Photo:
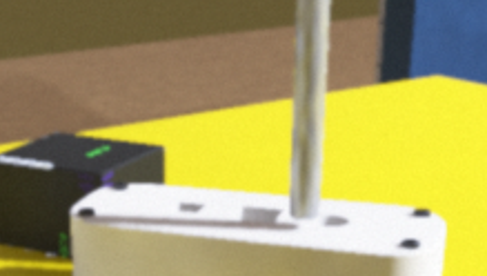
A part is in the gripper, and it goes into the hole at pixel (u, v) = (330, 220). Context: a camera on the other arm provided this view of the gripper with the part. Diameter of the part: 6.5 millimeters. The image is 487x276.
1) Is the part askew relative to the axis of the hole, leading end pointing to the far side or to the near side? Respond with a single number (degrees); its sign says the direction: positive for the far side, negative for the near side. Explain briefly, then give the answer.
If it were straight, the part would be seen about 72° from end-on
It's seen about 72° from end-on
Its top leans 72 - 72 = 0°
=> 0
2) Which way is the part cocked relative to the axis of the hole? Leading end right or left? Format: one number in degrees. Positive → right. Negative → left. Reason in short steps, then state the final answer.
Leading end at (303, 217)
30 mm back along its center line: (309, 77)
If it were straight, that would be at (309, 77)
The difference has a component of 0.1 px right
At about 4.97 px/mm, that's 0.1 / 4.97 = 0.0 mm
Its top leans asin(0.0 / 30) = 0° that way
=> 0
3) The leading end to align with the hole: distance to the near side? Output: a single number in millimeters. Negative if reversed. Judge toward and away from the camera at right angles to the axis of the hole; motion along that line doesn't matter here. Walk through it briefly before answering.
Leading end at (303, 217), hole at (330, 220)
Gap along the axis ≈ 2.3 mm
Pushed straight in, it lands at (303, 227)
Its miss has a component of 7.4 px to the near side
Scale that way ≈ 1.48 px/mm
Offset = 7.4 / 1.48 = 5.0 mm
=> -5.0
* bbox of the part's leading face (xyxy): [291, 213, 316, 220]
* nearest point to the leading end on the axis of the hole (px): (331, 210)
